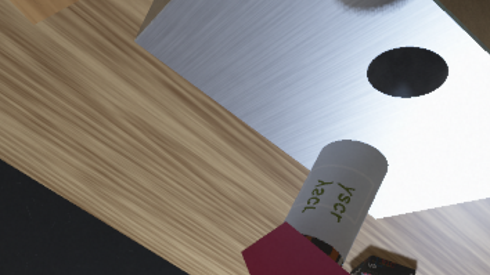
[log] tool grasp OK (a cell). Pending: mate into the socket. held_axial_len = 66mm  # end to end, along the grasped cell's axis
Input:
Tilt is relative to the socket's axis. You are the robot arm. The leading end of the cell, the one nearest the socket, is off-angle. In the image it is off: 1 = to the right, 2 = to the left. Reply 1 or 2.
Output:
1

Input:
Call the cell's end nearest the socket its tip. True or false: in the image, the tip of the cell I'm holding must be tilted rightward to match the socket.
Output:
False

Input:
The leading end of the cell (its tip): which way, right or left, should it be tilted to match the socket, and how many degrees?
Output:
Left, 4°

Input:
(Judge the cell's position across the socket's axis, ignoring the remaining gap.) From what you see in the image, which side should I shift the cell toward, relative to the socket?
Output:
The right

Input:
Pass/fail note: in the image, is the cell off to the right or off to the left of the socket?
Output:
Off to the left

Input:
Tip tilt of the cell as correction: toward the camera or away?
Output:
As correction, the tip should be tilted 5° toward the camera.

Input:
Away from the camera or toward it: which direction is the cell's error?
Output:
Away from the camera.
